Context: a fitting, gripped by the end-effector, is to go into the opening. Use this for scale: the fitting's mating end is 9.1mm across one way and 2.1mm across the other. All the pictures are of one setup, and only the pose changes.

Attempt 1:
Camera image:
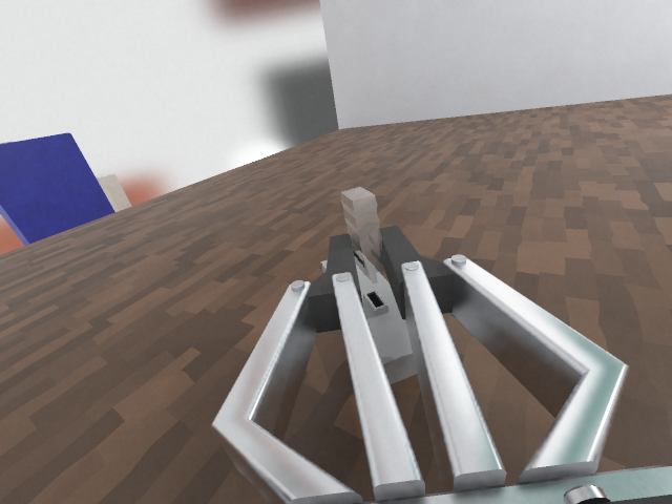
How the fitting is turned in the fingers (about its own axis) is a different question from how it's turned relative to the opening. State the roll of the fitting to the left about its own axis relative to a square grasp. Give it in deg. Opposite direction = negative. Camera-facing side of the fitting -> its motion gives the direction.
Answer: -15.0
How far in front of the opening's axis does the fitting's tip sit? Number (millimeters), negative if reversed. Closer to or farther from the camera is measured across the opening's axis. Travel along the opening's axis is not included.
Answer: -2.8
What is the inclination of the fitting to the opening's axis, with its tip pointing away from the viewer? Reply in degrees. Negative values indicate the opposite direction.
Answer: -0.6

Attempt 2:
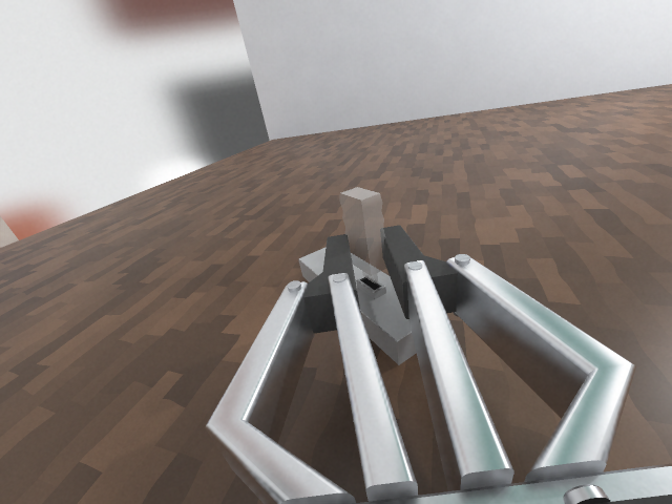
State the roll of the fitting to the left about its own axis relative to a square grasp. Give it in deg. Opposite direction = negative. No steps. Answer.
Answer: -29.6
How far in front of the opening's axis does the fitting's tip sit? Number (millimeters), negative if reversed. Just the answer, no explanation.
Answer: +0.3
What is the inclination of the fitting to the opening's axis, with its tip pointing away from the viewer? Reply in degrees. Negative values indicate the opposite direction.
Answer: 0.0

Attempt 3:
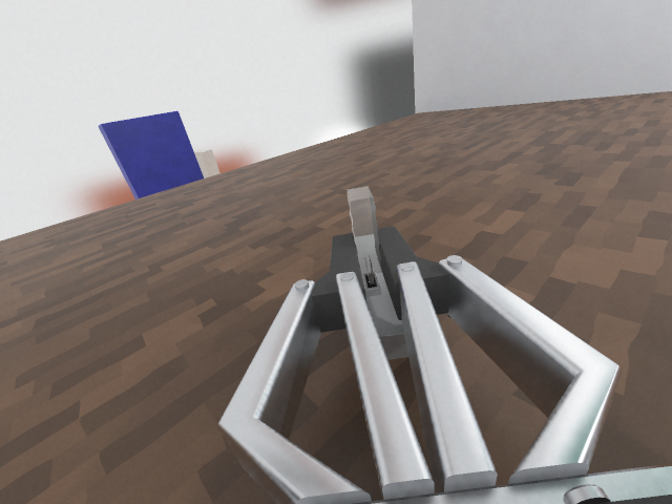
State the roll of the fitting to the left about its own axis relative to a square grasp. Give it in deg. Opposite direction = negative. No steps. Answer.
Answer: 0.0
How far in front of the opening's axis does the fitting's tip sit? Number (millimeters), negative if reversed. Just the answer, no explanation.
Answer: 0.0
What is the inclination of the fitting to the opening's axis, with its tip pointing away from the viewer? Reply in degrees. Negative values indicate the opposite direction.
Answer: 0.0

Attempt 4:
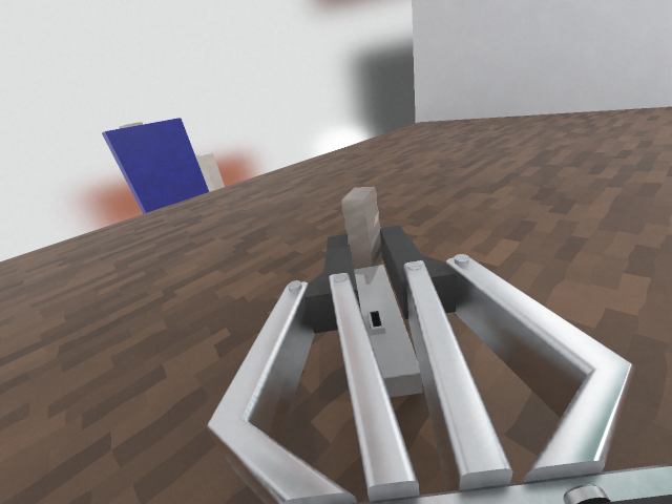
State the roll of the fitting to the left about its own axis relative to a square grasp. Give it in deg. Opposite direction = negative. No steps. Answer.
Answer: +24.8
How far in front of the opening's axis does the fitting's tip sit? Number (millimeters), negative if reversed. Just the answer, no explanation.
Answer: +0.5
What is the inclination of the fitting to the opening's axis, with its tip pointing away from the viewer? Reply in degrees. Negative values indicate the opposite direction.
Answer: -0.2

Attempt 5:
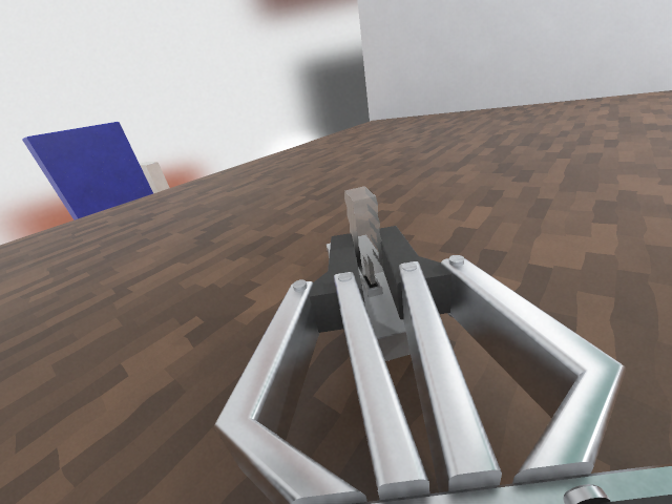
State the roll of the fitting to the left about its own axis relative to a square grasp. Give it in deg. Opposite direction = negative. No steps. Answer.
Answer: -8.9
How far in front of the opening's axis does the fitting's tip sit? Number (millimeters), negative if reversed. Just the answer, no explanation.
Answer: +0.3
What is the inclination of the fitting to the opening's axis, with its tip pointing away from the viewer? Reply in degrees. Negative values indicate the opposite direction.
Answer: 0.0

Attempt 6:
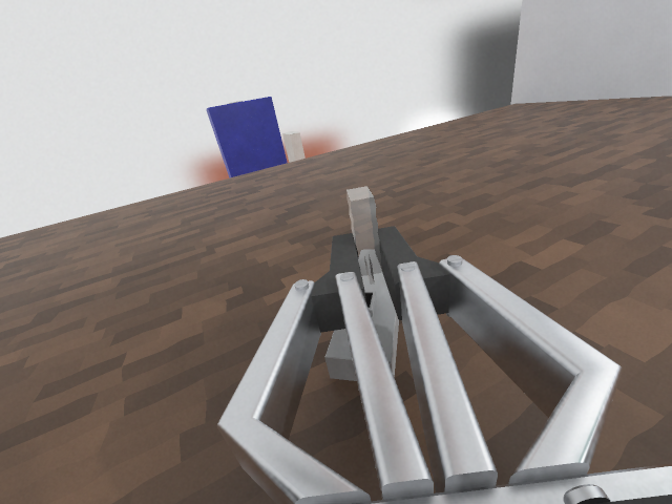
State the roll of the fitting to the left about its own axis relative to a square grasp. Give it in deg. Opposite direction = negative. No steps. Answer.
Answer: -1.9
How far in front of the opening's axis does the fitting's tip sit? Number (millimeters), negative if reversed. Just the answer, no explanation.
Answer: -2.3
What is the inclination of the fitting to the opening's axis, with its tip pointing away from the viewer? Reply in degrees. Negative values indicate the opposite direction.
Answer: 0.0

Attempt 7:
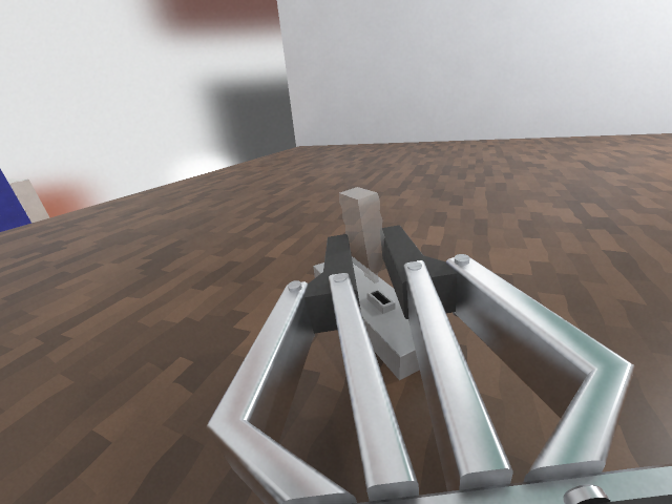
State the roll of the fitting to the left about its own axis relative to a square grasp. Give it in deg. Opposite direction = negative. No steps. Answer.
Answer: -25.7
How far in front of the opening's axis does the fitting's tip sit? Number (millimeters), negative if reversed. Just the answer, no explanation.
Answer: +2.2
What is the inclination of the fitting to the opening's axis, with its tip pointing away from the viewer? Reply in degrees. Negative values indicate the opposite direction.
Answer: +2.1

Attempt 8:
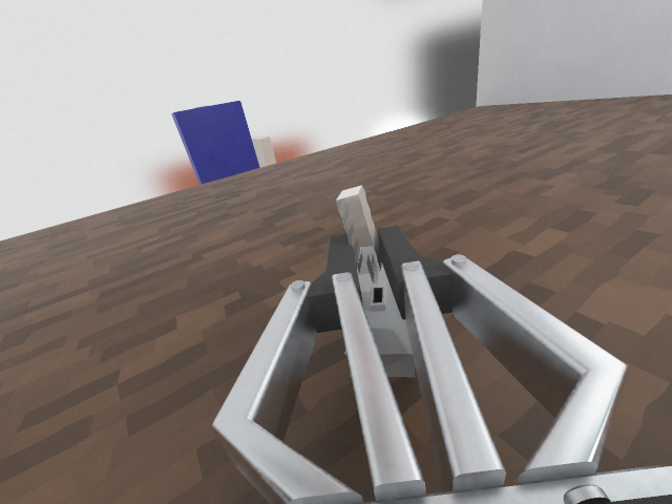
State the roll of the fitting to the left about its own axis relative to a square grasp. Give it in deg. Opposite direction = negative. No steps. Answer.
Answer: +12.4
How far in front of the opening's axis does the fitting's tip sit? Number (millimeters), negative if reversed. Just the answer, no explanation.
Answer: -0.2
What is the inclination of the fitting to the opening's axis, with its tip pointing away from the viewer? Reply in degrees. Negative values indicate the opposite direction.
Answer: -5.6
